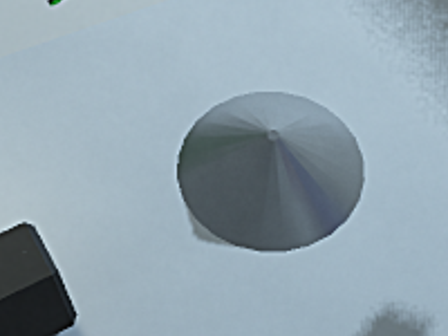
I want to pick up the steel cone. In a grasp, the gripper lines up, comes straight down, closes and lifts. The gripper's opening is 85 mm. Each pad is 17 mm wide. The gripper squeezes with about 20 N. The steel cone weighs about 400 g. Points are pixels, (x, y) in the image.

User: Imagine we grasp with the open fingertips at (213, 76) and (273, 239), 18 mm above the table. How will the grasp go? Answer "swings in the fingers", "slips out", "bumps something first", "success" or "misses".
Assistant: slips out
